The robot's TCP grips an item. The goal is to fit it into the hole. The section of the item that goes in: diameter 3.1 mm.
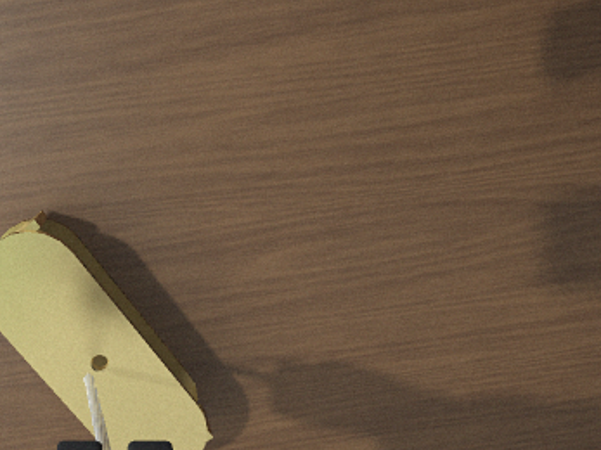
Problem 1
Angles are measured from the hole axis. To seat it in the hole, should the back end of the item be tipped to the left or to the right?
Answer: left
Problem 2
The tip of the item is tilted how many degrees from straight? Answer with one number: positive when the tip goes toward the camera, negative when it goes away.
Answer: -2.4°
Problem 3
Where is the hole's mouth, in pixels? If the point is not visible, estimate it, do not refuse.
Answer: x=99, y=363
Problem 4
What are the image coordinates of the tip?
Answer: x=87, y=373
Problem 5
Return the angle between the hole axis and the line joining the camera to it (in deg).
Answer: 22.7
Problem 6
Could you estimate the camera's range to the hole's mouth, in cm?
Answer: 19.8 cm
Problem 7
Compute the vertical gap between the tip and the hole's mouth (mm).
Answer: 7.5
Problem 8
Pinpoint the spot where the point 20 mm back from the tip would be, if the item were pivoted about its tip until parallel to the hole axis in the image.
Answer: x=84, y=401
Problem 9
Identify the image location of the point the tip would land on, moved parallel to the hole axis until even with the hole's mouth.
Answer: x=88, y=364
